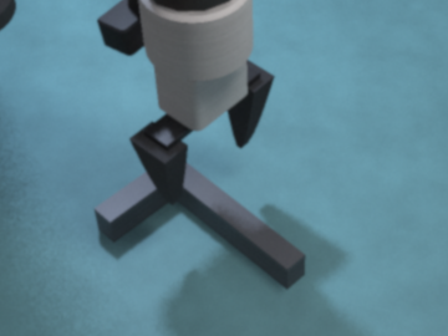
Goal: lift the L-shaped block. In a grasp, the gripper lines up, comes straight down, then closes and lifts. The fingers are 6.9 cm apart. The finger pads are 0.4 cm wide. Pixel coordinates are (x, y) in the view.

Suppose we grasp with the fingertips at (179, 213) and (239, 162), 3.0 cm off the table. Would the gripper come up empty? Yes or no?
Yes
